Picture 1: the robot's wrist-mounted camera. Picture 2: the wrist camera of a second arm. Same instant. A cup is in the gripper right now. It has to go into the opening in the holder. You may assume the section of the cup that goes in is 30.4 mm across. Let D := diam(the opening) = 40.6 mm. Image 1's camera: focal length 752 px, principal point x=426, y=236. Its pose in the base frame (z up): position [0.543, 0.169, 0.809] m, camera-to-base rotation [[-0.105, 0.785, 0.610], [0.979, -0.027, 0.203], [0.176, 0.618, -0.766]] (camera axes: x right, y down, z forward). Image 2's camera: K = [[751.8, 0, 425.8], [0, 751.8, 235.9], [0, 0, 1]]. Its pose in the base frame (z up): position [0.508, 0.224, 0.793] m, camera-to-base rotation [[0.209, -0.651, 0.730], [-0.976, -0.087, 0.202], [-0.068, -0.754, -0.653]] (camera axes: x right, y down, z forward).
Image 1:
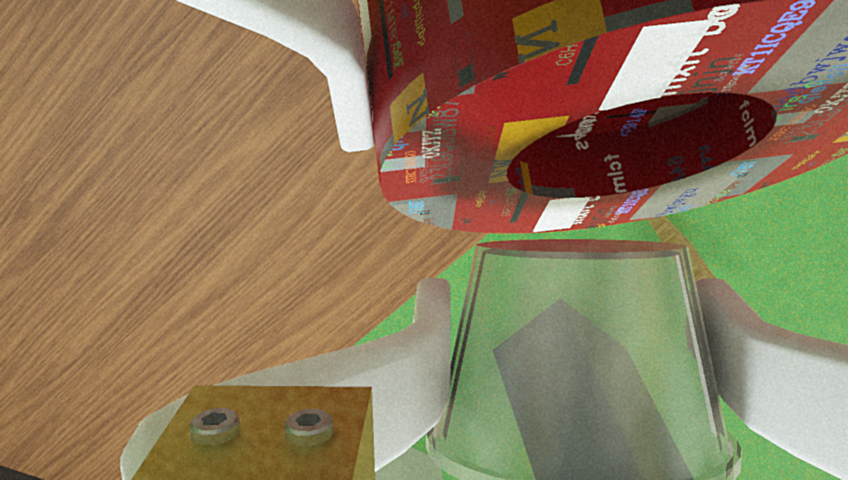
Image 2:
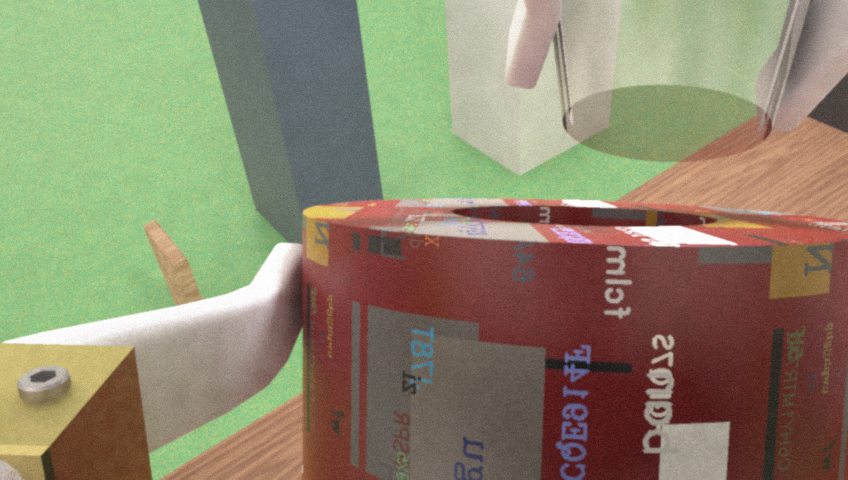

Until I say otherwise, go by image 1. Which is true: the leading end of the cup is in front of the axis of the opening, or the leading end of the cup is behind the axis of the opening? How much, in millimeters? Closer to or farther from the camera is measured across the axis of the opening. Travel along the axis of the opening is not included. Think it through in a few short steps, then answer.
Image 1: leading end at x=578, y=244, opening at x=636, y=153
Image 2: leading end at x=662, y=128, opening at x=579, y=214
Let g be the gap along the axis, d the offset away from image 1's camera, and s the offset to the right in image 1
s ≈ -11.0 mm
In image 1 it looks 11.2 mm out along the axis: 0.95 g + 0.32 d + 0.02 s = 11.2
In image 2 it looks 11.9 mm across the axis (right is positive): -0.45 d - 0.89 s = 11.9
Solving: g = 13.6 mm, d = -4.7 mm
Answer: 4.7 mm in front

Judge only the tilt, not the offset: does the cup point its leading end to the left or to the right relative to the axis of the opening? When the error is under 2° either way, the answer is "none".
Right

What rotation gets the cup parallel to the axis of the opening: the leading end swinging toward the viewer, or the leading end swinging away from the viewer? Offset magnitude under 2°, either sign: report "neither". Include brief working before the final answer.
If it were straight, the cup would be seen about 77° from end-on
It's seen about 94° from end-on
Its rear end leans 94 - 77 = 17° away from the viewer, so its leading end points toward the viewer
Answer: Away
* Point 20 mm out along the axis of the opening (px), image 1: x=663, y=278
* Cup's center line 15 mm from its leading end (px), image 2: x=670, y=38
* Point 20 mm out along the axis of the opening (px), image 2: x=584, y=84
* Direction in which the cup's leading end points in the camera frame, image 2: [-0.14, 0.97, -0.22]
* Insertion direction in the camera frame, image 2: [-0.02, 0.99, 0.11]
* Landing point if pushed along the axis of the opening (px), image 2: x=658, y=216
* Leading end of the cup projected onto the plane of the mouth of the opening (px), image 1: x=562, y=159

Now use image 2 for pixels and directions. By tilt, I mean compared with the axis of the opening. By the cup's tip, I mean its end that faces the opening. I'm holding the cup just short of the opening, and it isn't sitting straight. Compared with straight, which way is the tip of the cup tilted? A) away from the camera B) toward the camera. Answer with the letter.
B

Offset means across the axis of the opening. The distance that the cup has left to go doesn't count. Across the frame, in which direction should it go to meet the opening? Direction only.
left
